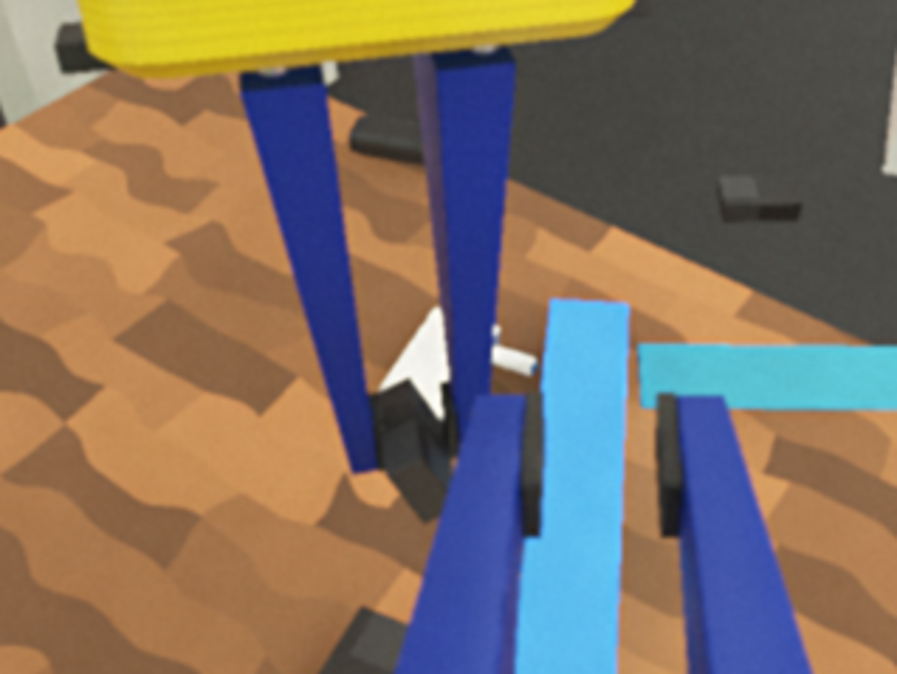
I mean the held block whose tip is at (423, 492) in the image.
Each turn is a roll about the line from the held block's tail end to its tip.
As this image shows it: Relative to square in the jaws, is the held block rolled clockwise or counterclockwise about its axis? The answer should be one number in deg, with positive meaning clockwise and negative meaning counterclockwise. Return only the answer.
-24

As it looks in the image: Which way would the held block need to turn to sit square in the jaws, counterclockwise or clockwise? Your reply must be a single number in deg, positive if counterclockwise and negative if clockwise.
-24
